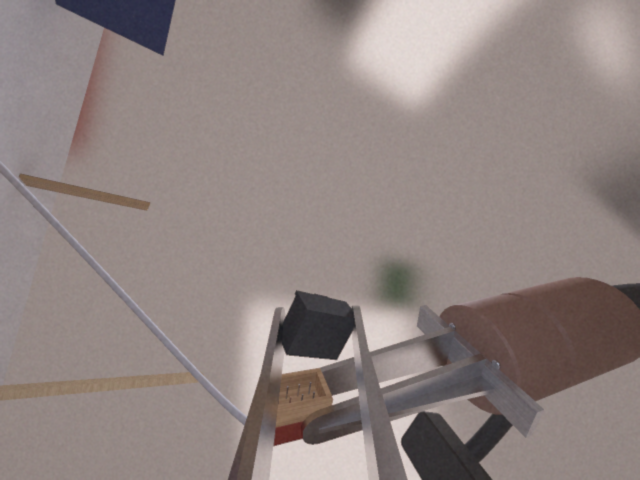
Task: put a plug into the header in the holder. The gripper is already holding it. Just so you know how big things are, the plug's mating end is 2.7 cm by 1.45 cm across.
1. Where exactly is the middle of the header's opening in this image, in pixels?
(295, 388)
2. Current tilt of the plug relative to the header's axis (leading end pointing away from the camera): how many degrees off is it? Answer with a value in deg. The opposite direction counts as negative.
-8
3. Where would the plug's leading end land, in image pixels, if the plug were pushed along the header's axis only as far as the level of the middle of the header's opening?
(301, 386)
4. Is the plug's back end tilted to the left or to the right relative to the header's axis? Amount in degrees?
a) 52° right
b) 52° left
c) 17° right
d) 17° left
c
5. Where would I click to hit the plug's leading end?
(307, 347)
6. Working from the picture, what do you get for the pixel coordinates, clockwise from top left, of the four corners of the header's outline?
(265, 381), (316, 372), (326, 395), (270, 407)
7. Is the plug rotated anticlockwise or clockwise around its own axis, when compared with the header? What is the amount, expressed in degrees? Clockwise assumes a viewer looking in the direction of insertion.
3° anticlockwise
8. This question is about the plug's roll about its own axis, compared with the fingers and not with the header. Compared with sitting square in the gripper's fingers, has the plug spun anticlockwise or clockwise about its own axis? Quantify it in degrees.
25° anticlockwise
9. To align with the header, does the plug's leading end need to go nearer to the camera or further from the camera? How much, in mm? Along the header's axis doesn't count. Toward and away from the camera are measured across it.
1.4 mm nearer
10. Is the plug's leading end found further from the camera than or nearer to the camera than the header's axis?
further
